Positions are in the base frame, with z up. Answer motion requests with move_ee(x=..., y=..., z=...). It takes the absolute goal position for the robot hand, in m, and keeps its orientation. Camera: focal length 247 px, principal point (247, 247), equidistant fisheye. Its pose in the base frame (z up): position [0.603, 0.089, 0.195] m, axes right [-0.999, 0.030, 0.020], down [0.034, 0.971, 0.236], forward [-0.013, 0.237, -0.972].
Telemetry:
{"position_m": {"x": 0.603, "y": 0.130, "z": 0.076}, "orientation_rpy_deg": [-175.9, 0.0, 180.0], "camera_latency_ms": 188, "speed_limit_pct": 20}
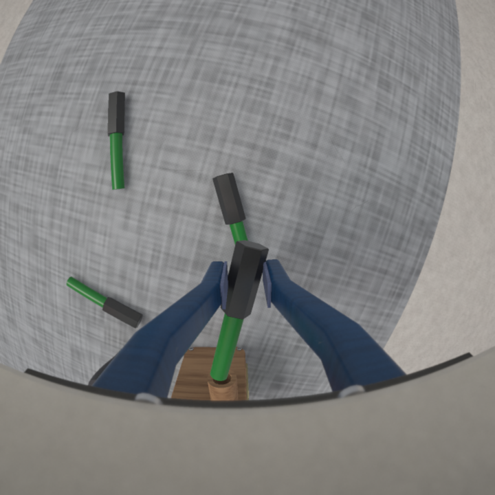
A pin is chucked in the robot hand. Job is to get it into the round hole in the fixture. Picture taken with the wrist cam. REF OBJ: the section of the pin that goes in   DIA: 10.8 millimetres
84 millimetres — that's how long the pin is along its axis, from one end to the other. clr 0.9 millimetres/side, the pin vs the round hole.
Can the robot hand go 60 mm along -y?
move_ee(x=0.603, y=0.070, z=0.076)
